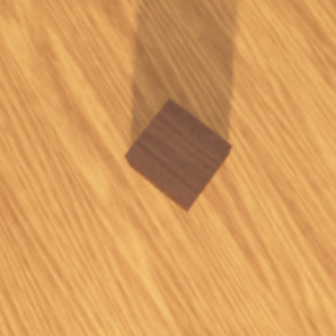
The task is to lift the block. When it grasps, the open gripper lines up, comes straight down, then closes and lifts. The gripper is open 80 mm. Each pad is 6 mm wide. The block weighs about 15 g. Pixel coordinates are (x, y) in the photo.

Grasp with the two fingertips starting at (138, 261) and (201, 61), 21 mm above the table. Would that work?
Yes.
